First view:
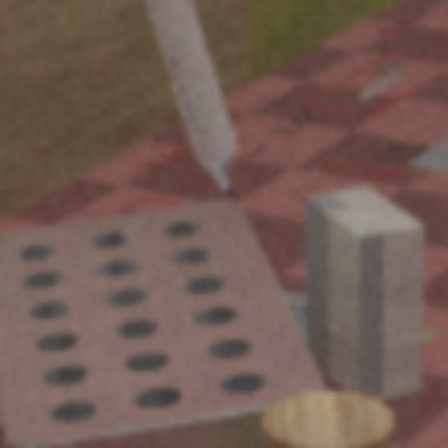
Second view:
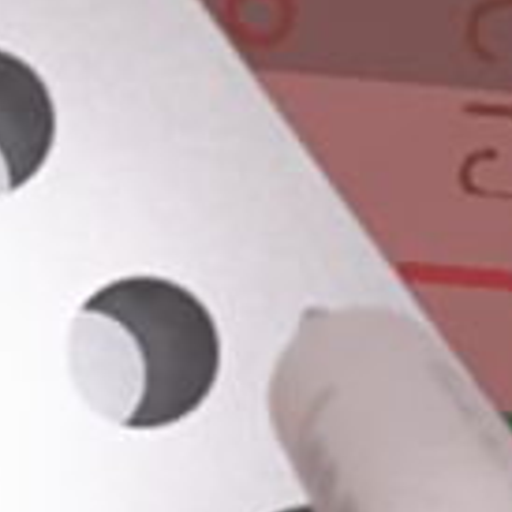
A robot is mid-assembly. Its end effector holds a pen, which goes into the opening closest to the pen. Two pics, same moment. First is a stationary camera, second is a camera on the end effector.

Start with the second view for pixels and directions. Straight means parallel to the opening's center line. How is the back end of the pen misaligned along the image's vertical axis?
Tilted down
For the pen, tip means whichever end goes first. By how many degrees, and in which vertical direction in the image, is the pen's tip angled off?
19.7° up
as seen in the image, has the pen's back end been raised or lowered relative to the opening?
it's been lowered.
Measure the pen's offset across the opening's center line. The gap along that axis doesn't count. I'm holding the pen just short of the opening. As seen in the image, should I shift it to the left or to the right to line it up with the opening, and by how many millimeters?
To the left, 4.7 mm
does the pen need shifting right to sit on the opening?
no
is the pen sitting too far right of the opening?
yes
